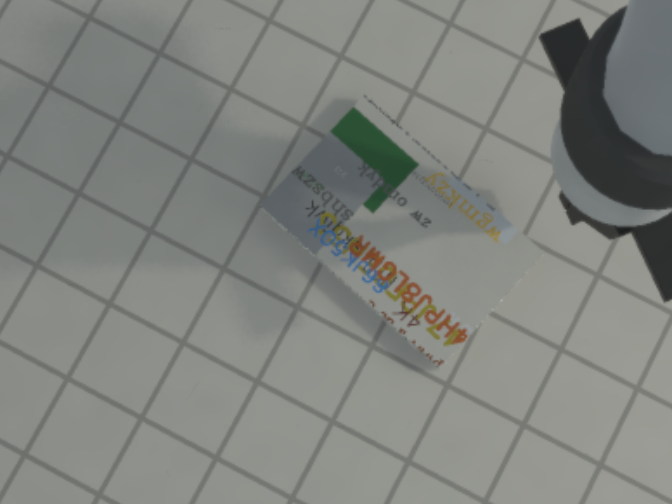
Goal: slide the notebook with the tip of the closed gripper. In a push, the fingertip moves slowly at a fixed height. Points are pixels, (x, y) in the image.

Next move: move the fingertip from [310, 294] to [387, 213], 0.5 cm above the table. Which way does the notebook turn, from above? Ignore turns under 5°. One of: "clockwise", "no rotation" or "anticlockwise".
clockwise
